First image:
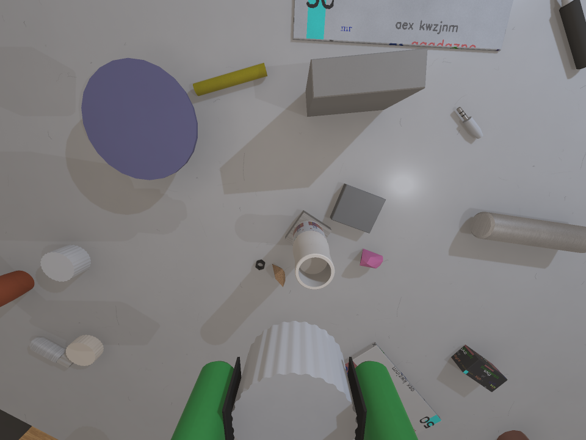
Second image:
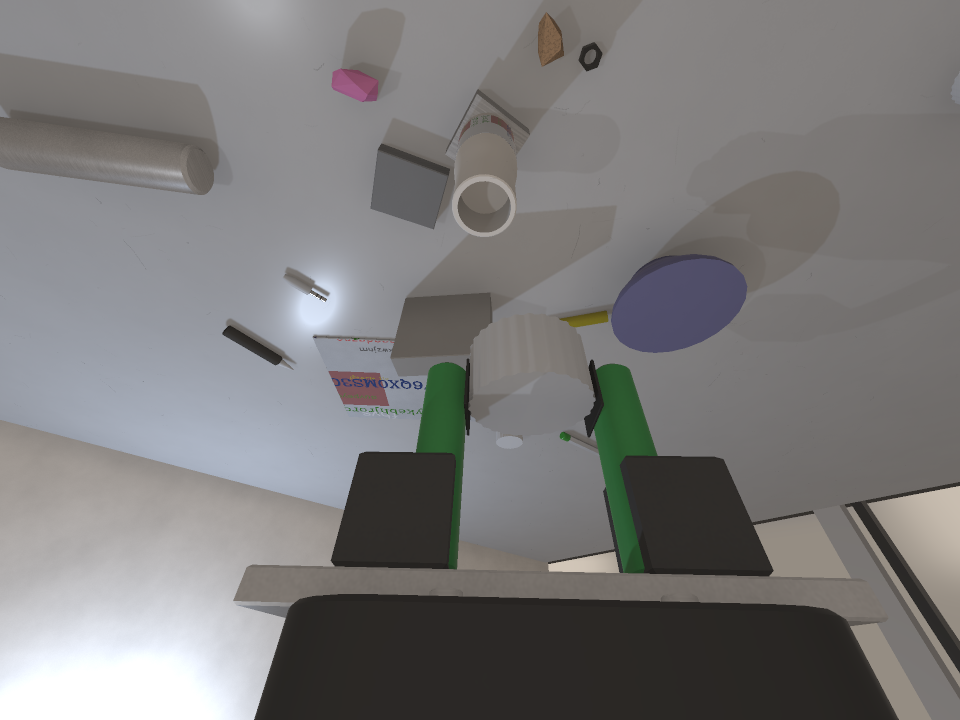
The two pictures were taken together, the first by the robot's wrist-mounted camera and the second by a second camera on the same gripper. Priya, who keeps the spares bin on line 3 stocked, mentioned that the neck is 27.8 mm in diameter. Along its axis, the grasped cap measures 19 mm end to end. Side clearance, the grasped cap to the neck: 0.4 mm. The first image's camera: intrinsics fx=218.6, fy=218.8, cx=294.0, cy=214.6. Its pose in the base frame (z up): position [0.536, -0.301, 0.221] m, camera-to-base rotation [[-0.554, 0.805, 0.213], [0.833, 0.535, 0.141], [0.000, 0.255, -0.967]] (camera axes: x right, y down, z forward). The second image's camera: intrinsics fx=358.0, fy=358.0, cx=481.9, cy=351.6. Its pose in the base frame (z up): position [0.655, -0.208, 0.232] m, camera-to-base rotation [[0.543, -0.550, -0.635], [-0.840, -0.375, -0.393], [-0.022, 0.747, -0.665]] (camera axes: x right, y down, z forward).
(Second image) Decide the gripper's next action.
Tilt the grasped cap's rear end 2.9° toward the camera, pivoting on its leading end. Shift the grasped cap 13.5 mm left and 8.2 mm toward the camera. Then guide it straight on.
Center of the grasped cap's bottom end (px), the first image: (295, 362)
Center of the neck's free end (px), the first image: (314, 272)
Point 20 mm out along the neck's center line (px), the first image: (317, 289)
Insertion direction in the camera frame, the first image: [0.00, -0.26, 0.97]
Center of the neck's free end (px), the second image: (484, 208)
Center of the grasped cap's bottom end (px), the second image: (525, 352)
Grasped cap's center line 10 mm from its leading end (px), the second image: (528, 380)
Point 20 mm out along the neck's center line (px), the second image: (483, 233)
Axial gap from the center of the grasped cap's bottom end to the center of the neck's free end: 75.5 mm
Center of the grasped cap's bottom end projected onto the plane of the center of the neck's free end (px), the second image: (515, 224)
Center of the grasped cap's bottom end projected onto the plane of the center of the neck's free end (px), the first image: (294, 262)
